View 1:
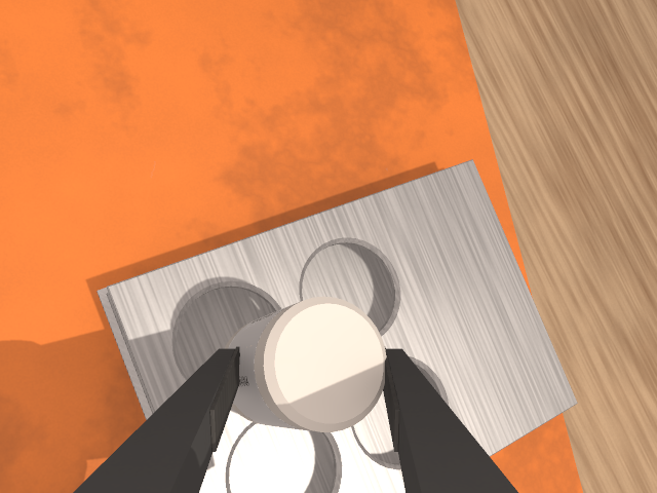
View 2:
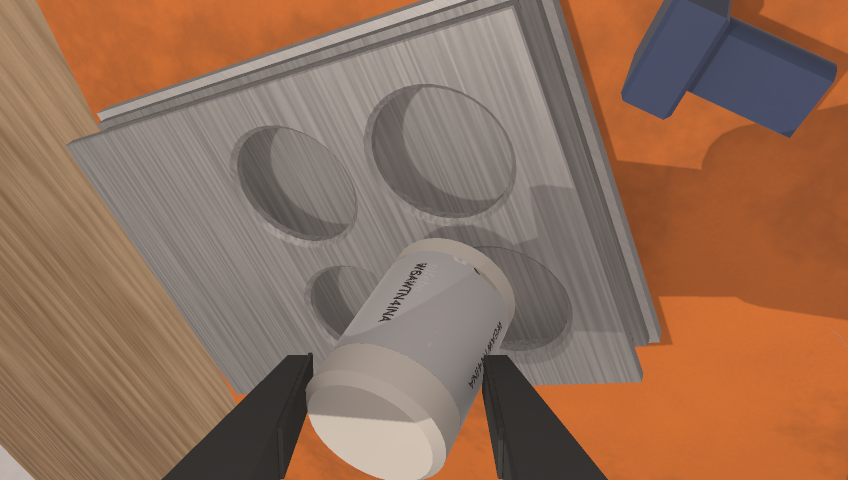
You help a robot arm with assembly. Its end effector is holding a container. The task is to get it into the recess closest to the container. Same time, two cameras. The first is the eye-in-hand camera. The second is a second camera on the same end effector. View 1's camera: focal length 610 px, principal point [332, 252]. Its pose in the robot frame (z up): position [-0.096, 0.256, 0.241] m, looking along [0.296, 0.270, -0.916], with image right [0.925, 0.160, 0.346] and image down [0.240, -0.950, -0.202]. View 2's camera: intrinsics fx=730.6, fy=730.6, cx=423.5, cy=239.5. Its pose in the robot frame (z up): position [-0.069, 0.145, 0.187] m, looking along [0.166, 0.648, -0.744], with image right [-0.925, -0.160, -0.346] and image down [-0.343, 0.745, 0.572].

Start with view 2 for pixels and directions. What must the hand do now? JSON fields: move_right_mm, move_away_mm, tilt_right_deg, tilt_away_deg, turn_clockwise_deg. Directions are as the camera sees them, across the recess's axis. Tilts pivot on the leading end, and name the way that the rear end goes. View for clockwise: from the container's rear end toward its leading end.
{"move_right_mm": 12.1, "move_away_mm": 6.5, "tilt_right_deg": 3, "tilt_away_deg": -2, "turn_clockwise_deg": 0}
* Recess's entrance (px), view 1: [233, 340]
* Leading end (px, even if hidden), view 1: [269, 370]
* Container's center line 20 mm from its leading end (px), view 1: [291, 367]
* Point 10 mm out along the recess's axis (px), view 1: [239, 337]
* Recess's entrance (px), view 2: [500, 305]
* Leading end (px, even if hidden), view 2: [456, 286]
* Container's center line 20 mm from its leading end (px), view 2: [424, 340]
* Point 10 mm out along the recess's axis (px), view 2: [489, 330]
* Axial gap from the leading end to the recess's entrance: 7.4 mm
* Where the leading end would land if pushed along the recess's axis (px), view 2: [465, 268]
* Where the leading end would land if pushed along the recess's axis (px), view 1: [263, 371]

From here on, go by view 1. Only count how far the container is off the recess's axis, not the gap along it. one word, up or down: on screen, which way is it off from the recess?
down
